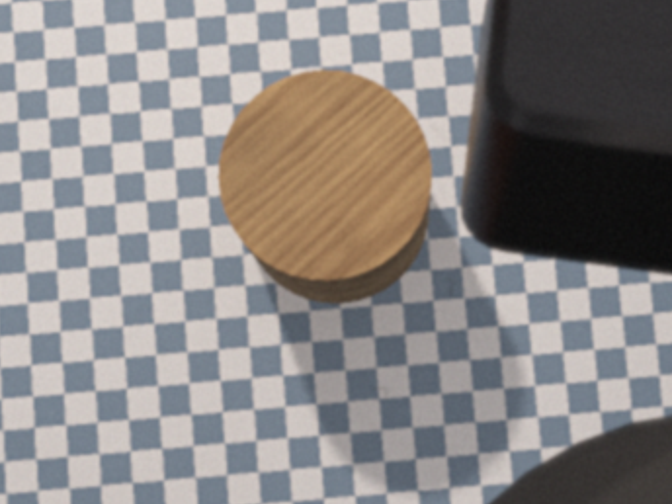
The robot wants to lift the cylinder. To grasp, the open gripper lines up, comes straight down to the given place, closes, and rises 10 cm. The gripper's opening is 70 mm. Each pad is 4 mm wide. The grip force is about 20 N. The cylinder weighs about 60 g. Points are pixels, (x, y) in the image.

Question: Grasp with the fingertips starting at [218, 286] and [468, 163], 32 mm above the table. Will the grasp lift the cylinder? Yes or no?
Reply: Yes
